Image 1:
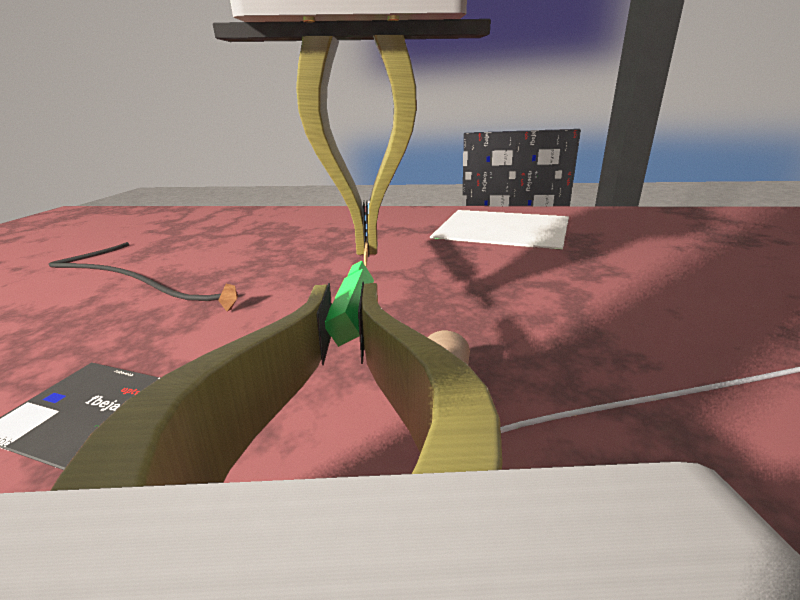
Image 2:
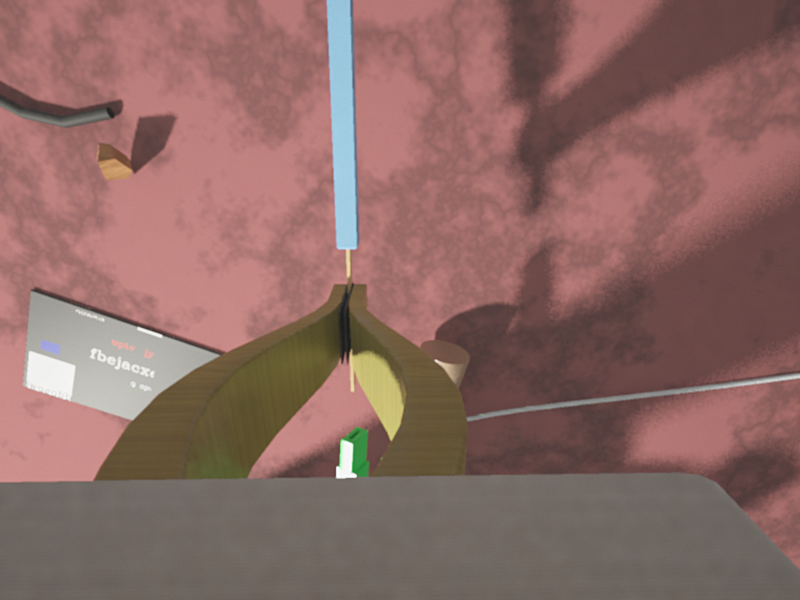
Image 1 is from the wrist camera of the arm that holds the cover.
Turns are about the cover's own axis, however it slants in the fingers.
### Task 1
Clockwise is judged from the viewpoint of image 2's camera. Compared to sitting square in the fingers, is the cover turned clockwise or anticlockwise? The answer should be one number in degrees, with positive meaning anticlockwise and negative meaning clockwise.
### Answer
-28

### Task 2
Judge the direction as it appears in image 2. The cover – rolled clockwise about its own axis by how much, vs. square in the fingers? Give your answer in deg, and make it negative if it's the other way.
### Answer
+28

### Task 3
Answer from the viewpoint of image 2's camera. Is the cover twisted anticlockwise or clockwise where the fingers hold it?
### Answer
clockwise

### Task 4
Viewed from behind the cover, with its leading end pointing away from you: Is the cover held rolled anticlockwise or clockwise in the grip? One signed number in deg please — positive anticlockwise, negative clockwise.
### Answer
+28
